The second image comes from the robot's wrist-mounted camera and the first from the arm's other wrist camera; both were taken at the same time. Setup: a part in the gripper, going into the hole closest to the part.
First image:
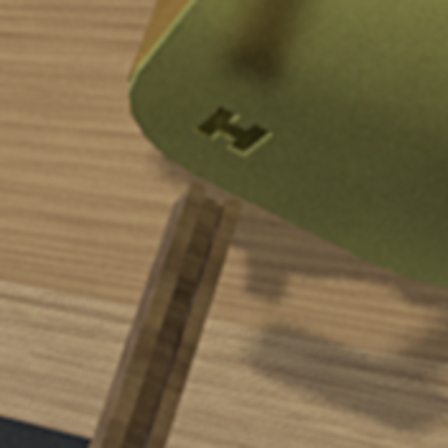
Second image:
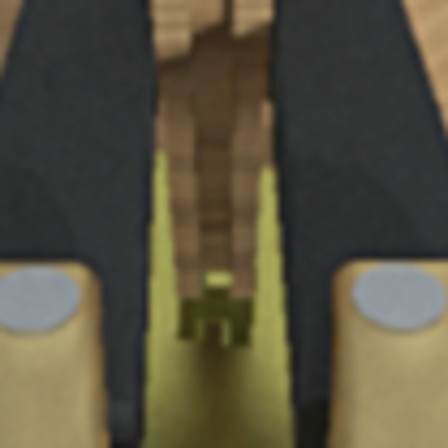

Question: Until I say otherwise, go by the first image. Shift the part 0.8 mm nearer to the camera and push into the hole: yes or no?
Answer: No. Turn the part 5.7° clockwise, as seen from its tail end. Then make that move, and guide it straight in.
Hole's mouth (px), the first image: [232, 132]
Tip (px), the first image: [208, 202]
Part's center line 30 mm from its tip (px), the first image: [144, 393]
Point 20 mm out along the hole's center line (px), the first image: [191, 252]
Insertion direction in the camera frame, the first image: [0.33, -0.91, 0.26]
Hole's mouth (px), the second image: [216, 302]
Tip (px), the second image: [214, 258]
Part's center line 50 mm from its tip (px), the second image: [212, 58]
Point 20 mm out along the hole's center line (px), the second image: [214, 237]
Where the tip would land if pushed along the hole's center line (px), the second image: [215, 294]
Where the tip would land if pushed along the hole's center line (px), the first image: [230, 134]
